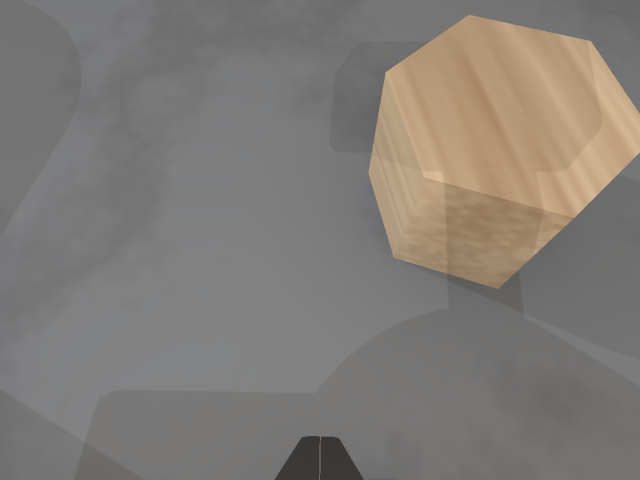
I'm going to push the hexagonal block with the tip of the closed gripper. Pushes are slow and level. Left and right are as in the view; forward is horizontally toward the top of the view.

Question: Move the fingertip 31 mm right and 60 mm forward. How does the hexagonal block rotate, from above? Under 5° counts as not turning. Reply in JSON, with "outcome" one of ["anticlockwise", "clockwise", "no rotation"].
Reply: {"outcome": "clockwise"}

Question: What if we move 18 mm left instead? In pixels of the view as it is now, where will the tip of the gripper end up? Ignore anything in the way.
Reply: (233, 443)

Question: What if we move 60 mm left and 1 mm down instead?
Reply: (39, 443)

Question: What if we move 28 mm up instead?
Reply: (320, 439)
